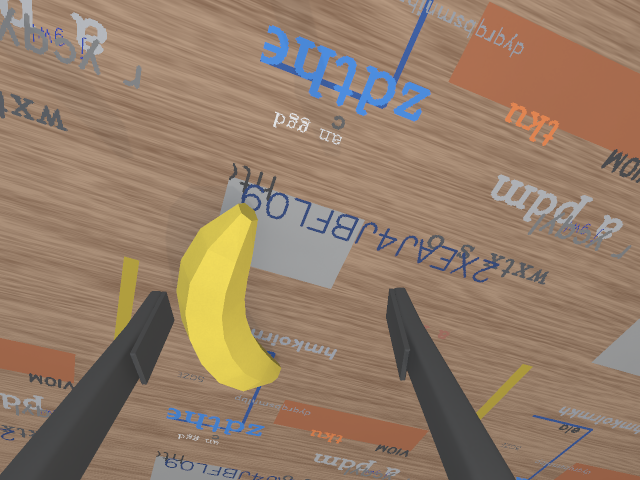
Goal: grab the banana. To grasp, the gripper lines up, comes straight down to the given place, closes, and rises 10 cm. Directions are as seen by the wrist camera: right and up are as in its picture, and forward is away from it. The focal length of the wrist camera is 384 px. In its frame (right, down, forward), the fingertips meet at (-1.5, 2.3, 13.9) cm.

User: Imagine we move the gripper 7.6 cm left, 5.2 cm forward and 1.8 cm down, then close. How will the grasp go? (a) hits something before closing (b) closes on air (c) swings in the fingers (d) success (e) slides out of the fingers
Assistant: a

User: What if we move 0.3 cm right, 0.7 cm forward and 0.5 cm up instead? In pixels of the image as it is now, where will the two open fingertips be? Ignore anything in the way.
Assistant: (187, 290) and (393, 287)

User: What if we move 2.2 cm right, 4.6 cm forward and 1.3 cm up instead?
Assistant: (254, 261) and (417, 259)
